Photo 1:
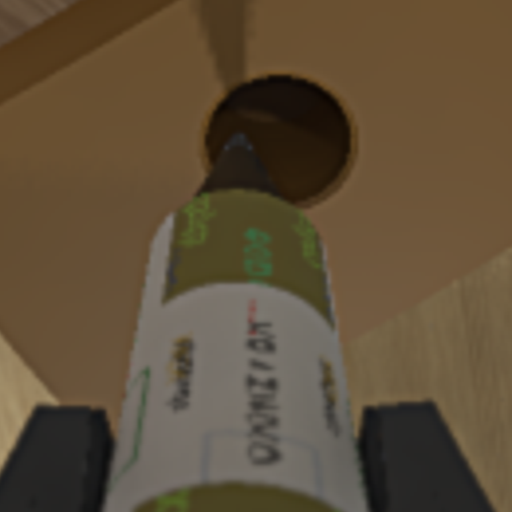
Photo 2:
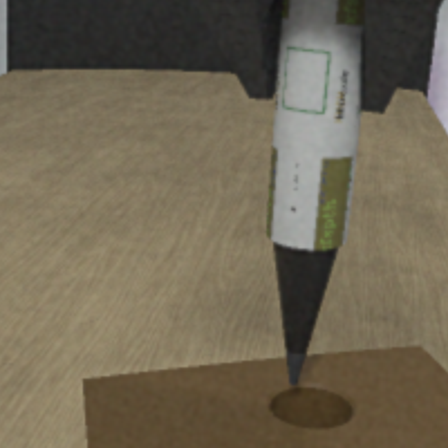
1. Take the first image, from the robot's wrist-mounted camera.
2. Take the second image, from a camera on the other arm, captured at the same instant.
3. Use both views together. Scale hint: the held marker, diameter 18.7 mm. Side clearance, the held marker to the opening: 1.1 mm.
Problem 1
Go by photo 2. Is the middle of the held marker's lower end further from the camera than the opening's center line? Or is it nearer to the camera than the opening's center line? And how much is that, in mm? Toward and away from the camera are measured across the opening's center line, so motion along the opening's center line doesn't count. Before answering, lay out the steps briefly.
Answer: Photo 2: leading end at (293, 383), opening at (311, 404)
Photo 1: leading end at (238, 138), opening at (278, 144)
Let g be the gap along the axis, d the offset away from photo 2's camera, and s the offset to the right in photo 2
s ≈ -5.2 mm
In photo 2 it looks 4.7 mm out along the axis: 0.86 g + 0.5 d + 0.01 s = 4.7
In photo 1 it looks -1.2 mm out along the axis: 0.37 g - 0.93 d - 0.09 s = -1.2
Solving: g = 3.6 mm, d = 3.2 mm
So: 3.2 mm further
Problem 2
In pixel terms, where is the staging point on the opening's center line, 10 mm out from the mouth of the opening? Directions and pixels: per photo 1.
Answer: (281, 170)
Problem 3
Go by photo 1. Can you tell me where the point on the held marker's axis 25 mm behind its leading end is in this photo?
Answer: (238, 211)
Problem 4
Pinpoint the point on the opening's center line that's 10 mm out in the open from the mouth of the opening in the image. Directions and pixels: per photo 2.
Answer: (315, 369)
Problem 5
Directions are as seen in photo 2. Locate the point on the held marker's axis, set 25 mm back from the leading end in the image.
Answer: (301, 292)
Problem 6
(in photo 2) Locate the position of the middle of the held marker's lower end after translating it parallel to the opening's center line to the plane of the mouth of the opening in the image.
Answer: (292, 396)
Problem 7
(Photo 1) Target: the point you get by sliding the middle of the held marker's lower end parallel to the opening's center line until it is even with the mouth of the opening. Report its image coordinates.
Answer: (238, 130)
